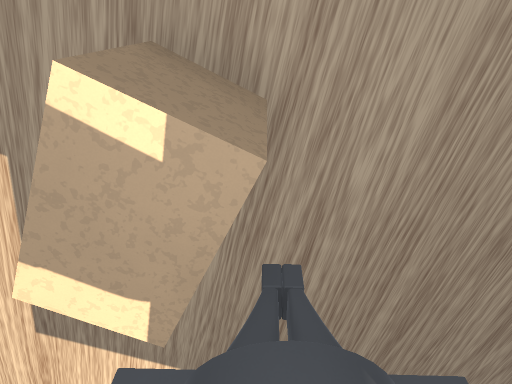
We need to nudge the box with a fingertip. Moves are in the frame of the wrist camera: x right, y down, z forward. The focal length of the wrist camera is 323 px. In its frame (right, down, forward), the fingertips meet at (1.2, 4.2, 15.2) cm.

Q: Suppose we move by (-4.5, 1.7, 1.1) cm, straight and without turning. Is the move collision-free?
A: No.

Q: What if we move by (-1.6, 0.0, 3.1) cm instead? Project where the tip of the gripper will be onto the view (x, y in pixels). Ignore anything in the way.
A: (248, 265)

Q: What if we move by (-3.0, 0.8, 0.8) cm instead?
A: (218, 292)

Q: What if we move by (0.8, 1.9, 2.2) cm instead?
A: (292, 303)

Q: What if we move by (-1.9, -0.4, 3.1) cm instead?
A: (243, 259)

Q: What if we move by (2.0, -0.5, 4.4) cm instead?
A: (307, 251)

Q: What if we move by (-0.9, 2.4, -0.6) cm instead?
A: (262, 336)

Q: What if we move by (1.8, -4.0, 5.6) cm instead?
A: (302, 193)
